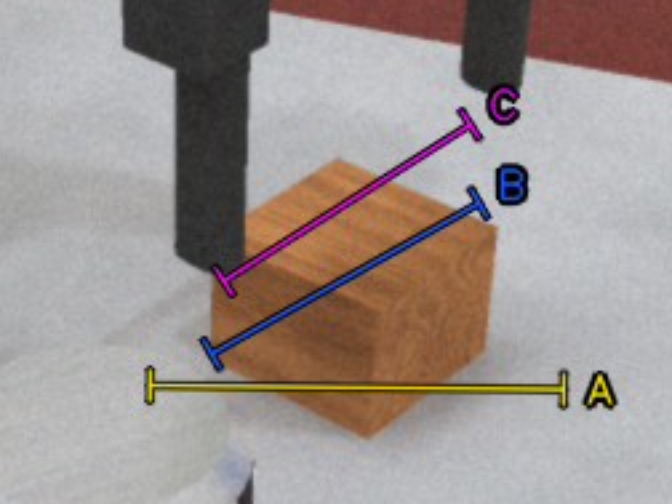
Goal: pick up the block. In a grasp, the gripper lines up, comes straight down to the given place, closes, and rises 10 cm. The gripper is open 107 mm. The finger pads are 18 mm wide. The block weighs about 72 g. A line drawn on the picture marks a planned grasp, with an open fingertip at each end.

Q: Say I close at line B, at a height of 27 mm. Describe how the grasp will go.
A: It's held firmly, and lifts cleanly.
